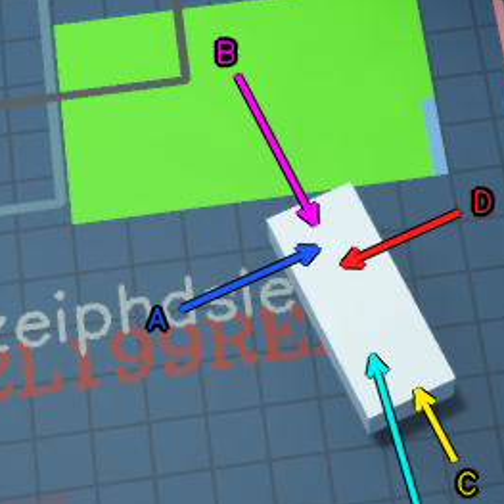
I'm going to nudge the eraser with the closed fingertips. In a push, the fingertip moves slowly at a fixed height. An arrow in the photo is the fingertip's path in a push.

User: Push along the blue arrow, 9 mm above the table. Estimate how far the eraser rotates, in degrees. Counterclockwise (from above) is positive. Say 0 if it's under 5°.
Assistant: -37
